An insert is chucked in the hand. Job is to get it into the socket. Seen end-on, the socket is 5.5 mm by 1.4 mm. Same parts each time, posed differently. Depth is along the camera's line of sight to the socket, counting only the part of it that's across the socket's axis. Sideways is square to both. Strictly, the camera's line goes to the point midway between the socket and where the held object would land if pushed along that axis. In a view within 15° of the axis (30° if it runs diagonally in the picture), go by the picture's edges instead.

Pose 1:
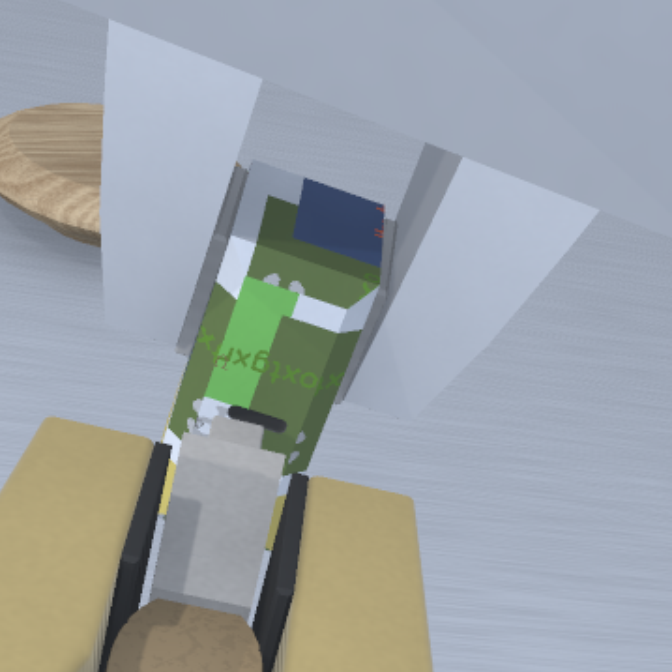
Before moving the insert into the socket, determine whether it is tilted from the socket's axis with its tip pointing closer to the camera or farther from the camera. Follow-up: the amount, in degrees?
0°
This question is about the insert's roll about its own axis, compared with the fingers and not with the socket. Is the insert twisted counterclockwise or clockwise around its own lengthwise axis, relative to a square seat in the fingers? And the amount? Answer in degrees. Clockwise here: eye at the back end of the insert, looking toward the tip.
0°
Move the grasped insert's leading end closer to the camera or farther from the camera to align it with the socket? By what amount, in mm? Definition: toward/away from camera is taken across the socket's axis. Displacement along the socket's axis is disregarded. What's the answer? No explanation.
0 mm
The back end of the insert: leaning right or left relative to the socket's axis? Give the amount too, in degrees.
0°
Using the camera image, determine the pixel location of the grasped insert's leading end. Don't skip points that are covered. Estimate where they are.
(238, 423)
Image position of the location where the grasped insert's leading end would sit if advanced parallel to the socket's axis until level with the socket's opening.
(240, 413)

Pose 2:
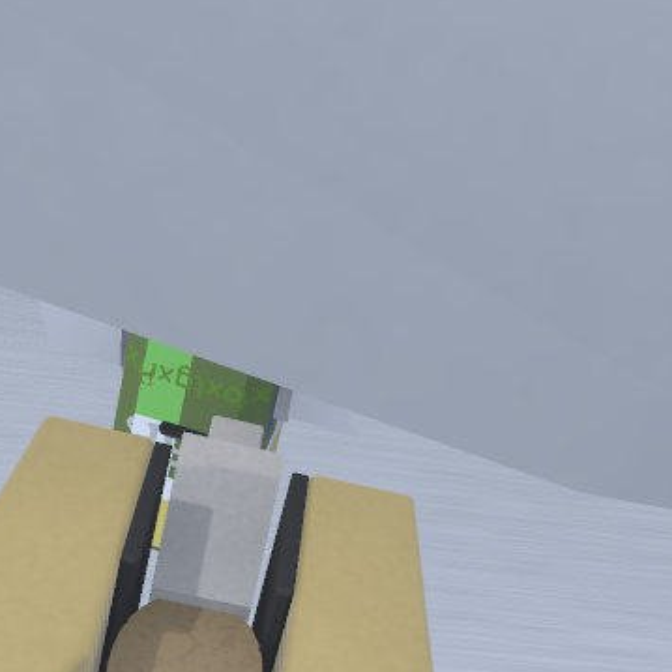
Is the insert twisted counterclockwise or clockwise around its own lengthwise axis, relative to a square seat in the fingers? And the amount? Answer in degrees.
0°
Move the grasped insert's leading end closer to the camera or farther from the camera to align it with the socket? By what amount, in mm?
Farther, 4 mm
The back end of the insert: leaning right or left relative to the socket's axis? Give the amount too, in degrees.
Right, 8°
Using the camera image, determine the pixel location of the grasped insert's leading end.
(238, 423)
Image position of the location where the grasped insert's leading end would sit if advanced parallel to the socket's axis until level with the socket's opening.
(239, 421)

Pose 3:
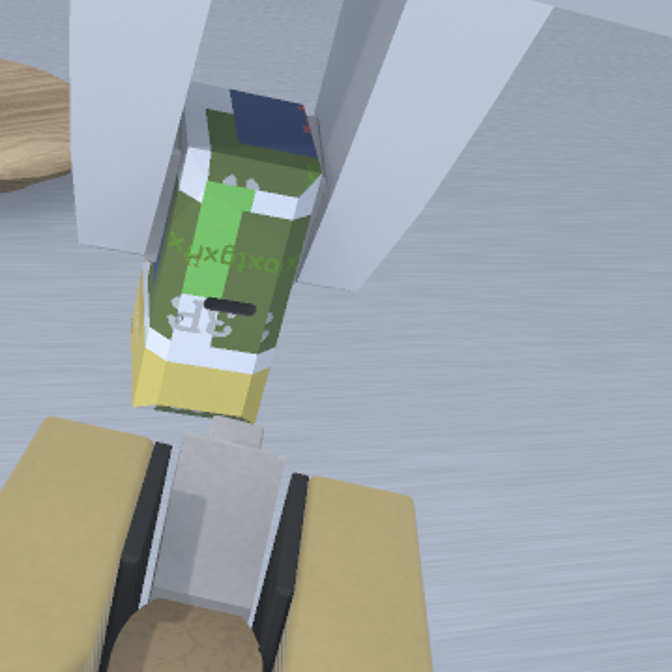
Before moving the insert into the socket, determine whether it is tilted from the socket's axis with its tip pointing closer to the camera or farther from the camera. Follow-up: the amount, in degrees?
Farther, 4°
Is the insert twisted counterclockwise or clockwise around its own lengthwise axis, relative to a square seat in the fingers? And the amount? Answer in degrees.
Clockwise, 1°
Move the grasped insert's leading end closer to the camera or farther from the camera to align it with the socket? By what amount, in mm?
Farther, 2 mm
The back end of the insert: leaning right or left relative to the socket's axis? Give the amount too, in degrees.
Left, 10°
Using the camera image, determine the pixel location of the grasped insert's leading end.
(238, 423)
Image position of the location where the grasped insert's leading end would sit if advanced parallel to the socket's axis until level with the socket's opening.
(222, 295)

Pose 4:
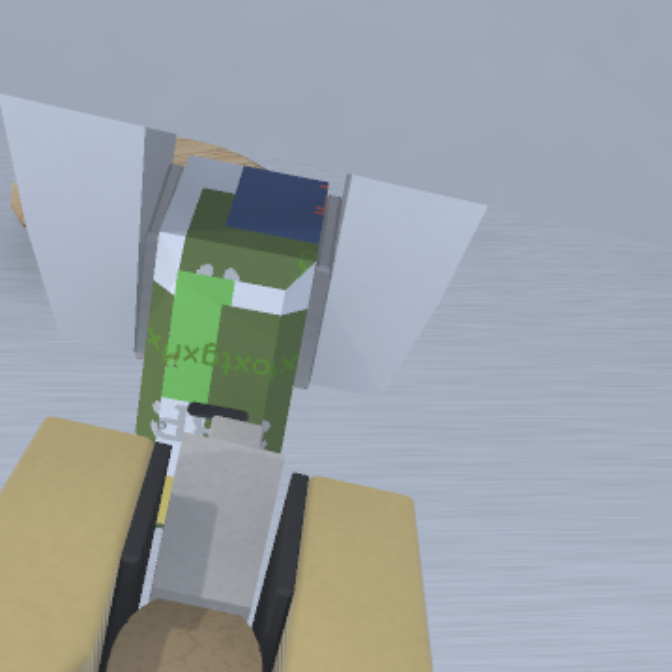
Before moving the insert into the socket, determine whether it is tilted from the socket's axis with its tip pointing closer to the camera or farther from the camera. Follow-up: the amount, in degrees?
0°
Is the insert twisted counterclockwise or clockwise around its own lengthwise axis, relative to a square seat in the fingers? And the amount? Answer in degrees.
0°
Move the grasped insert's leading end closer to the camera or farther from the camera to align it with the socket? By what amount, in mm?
0 mm
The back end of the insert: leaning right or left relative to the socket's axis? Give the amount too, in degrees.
0°
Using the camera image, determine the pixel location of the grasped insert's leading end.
(238, 423)
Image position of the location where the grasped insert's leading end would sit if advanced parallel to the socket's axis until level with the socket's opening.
(239, 418)

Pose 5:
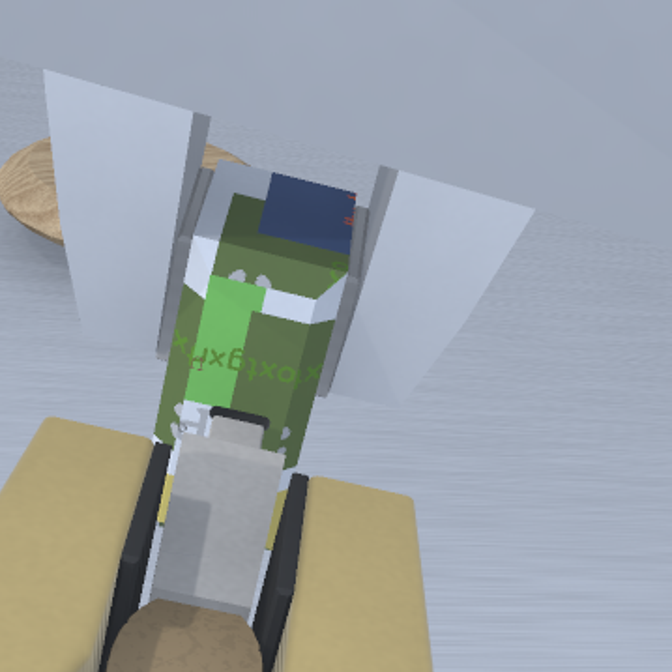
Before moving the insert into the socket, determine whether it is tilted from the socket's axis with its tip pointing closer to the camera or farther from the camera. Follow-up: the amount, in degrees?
0°
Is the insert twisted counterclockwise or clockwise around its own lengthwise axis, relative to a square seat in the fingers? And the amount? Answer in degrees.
0°
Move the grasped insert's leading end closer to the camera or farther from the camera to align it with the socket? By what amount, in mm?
0 mm
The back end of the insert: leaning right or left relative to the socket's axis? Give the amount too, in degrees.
0°
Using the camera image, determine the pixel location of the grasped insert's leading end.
(238, 423)
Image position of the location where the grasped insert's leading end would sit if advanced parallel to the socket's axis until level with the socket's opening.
(239, 418)

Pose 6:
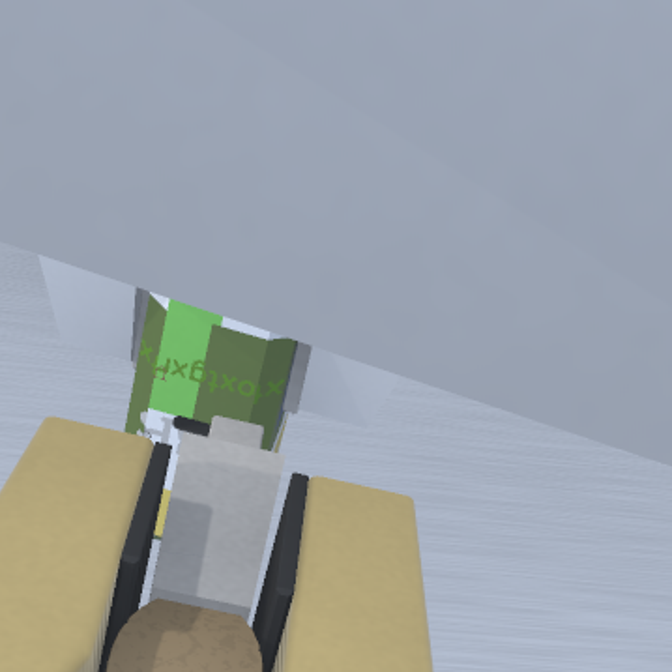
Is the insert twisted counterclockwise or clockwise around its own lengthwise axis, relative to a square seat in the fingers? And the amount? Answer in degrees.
0°
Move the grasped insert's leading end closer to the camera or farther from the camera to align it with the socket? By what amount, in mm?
Farther, 4 mm
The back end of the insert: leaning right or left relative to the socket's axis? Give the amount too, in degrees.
Right, 6°
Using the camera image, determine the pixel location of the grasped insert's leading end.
(238, 423)
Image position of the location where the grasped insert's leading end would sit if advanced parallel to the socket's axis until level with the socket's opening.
(243, 411)

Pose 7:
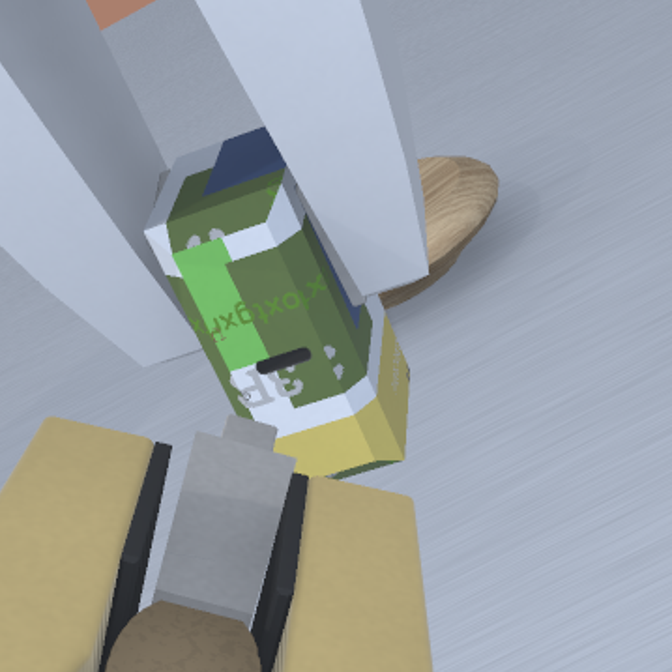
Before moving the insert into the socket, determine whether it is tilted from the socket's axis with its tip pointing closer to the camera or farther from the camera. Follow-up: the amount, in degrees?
Closer, 1°
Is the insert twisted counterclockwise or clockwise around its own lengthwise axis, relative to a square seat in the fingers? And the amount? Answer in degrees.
Clockwise, 2°
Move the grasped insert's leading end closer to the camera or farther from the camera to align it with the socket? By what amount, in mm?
Closer, 3 mm
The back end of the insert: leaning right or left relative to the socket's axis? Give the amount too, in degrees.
Left, 1°
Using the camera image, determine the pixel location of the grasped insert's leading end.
(252, 423)
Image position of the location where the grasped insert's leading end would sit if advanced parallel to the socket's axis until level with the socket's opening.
(262, 381)

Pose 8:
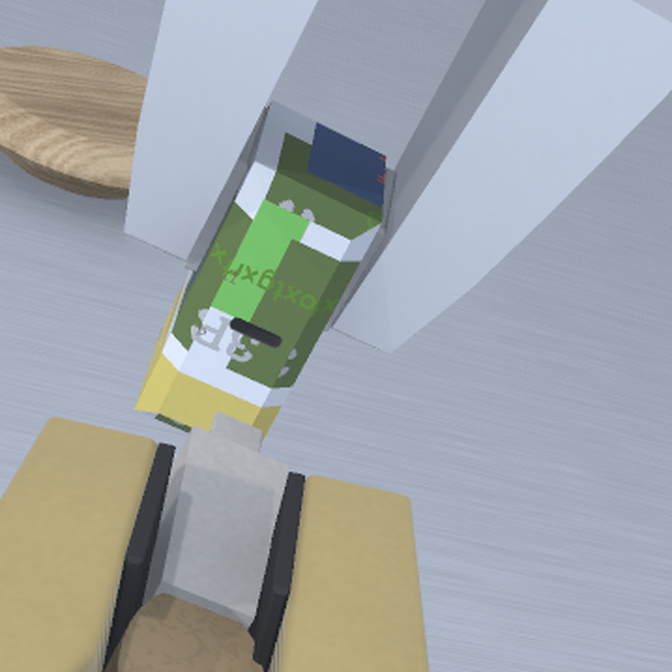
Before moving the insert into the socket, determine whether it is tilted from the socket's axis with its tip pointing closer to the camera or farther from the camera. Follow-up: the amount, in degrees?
0°
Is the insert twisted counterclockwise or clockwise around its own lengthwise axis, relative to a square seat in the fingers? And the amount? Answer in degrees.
Clockwise, 13°
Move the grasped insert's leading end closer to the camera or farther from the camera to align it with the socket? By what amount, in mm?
0 mm
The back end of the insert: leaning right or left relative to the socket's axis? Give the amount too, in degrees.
0°
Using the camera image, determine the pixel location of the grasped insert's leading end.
(238, 423)
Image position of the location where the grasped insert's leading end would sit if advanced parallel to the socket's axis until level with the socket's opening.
(257, 333)
